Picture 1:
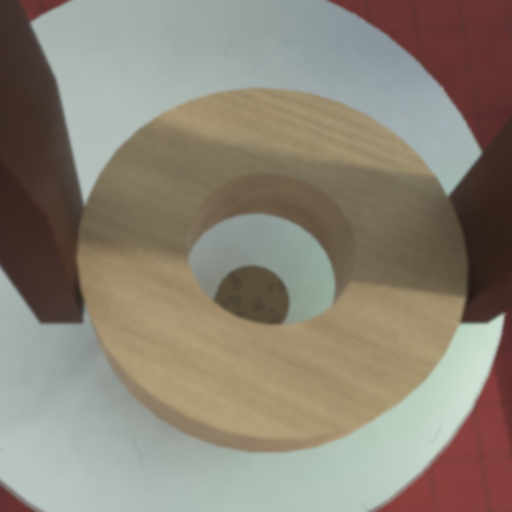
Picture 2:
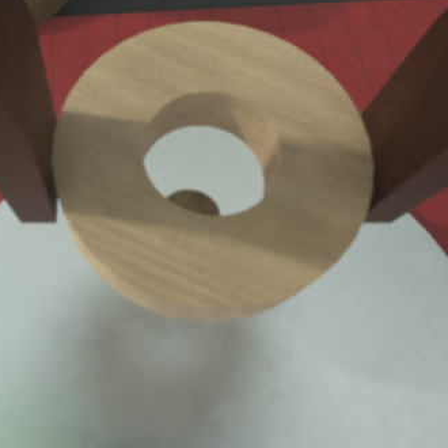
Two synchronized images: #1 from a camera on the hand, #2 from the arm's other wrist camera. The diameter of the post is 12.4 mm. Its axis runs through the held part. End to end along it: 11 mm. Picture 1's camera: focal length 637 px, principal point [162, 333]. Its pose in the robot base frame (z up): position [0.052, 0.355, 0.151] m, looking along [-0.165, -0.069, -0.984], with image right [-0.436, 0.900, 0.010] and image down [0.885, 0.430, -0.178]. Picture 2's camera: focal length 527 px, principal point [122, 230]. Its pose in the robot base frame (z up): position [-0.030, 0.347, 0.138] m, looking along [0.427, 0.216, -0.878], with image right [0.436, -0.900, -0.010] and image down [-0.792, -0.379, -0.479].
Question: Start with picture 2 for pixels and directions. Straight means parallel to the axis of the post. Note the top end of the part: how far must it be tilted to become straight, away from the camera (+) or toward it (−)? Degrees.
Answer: 9°

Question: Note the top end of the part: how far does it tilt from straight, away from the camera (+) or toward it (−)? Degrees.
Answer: -9°

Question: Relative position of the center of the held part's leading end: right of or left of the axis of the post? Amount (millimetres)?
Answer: right, 0.9 mm

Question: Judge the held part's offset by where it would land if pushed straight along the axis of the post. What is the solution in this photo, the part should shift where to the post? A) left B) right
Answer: A

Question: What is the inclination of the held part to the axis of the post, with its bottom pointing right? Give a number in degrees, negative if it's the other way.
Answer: -3

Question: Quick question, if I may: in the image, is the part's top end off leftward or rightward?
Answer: It is off 3° rightward.
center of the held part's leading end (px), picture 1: [259, 280]
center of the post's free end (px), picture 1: [252, 301]
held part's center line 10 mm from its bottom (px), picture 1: [270, 249]
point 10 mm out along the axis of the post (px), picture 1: [262, 286]
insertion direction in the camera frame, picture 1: [-0.01, 0.18, 0.98]
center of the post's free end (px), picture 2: [189, 215]
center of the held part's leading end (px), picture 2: [201, 180]
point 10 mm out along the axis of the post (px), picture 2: [195, 187]
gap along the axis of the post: 12.7 mm
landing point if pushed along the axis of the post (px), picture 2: [194, 215]
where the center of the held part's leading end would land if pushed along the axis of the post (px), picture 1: [247, 300]

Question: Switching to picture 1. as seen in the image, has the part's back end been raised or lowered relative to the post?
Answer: it's been raised.

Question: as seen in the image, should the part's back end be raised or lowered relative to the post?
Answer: it should be lowered.
